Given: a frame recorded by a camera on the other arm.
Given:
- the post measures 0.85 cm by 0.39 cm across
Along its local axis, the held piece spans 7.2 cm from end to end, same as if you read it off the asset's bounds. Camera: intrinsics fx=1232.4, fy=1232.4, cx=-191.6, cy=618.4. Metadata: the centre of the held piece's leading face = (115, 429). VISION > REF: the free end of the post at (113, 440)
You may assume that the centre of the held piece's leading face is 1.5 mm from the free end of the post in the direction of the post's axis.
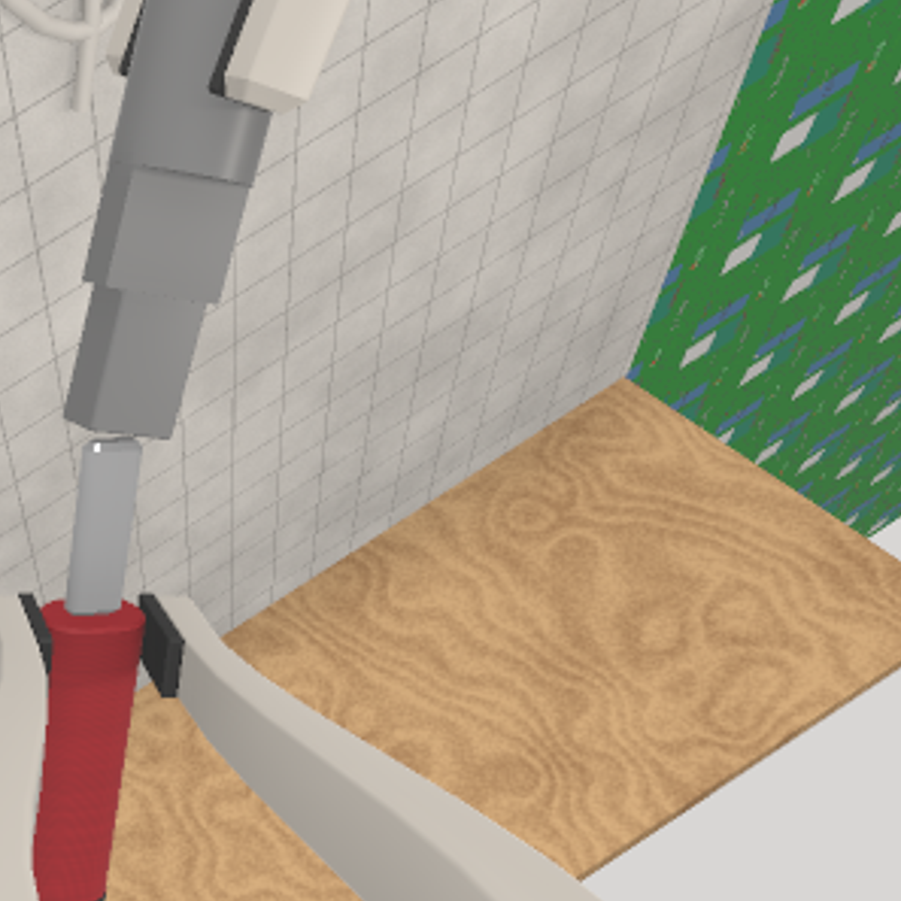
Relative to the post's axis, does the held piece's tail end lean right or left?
right
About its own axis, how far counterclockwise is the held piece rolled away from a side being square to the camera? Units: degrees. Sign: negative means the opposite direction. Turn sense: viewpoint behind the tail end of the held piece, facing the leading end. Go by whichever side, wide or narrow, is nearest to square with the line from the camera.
+32
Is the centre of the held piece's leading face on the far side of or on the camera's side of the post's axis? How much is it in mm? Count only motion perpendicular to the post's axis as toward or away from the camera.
0.0 mm
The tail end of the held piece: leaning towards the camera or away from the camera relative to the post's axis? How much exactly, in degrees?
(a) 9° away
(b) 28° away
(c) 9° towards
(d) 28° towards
a
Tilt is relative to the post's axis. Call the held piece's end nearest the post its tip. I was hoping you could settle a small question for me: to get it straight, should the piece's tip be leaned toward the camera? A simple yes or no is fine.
No
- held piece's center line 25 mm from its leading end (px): (163, 239)
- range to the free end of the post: 17.5 cm
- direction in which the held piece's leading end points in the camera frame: [-0.16, 0.93, 0.33]
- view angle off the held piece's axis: 82°
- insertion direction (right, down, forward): [-0.01, 0.90, 0.45]
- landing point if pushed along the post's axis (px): (114, 440)
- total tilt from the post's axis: 11°
